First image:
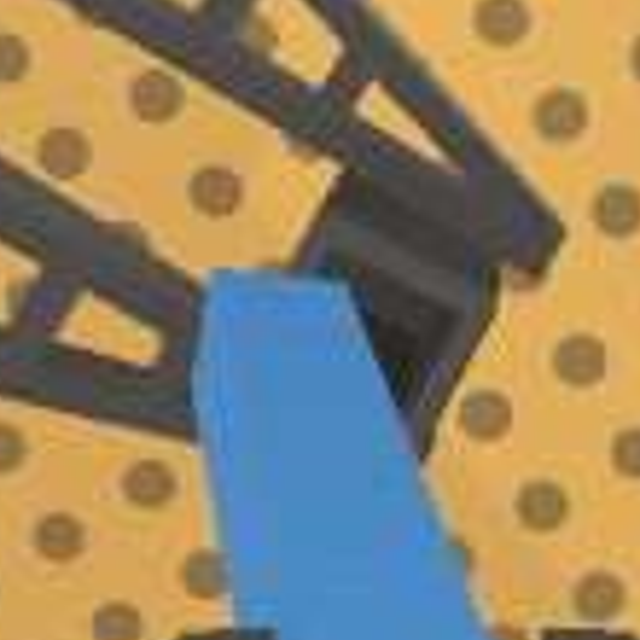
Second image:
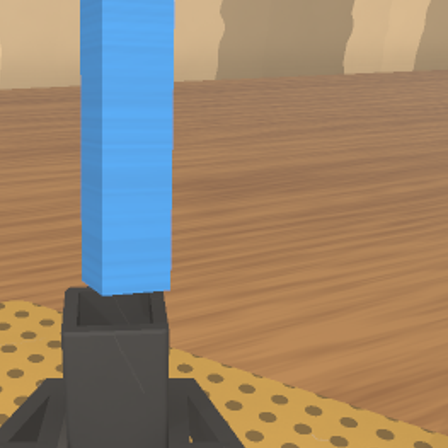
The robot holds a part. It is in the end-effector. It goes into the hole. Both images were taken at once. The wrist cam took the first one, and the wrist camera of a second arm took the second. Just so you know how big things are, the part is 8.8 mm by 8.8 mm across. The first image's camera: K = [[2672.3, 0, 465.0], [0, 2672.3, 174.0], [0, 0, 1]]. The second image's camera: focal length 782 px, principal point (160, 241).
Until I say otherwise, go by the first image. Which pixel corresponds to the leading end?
(268, 338)
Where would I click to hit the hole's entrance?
(363, 343)
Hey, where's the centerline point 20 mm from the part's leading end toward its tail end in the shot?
(298, 442)
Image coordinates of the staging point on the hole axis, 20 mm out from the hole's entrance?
(342, 405)
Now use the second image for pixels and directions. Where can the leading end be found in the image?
(125, 285)
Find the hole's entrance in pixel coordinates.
(114, 307)
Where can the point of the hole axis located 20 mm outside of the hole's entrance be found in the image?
(110, 166)
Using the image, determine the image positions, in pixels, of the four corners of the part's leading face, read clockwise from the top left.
(81, 280), (145, 275), (170, 290), (102, 295)
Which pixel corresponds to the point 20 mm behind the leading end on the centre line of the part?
(125, 125)
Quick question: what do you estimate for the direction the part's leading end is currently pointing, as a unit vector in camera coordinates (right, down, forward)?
[-0.01, 0.99, 0.17]
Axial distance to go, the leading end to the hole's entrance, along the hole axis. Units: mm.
6.1 mm
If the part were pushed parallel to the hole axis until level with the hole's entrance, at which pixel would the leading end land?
(125, 327)
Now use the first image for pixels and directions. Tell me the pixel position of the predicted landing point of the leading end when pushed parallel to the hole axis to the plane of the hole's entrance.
(277, 321)
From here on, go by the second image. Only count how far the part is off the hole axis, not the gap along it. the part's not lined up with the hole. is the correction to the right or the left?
to the left
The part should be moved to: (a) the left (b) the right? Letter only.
a
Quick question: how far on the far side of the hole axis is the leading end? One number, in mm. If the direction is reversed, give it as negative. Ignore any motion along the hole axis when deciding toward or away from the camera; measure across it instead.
-5.9
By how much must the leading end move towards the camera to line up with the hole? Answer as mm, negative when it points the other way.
-5.9
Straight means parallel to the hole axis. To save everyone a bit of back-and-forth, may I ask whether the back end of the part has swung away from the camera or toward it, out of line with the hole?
Away
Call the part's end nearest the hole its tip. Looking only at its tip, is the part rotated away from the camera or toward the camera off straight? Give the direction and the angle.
Toward the camera, 13°
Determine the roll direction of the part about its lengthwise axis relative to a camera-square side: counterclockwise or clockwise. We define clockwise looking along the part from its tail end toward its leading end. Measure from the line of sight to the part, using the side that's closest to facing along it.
counterclockwise
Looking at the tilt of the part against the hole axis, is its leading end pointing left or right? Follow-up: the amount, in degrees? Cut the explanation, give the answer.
1 deg left
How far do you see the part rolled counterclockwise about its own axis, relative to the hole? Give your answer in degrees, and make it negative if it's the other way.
18
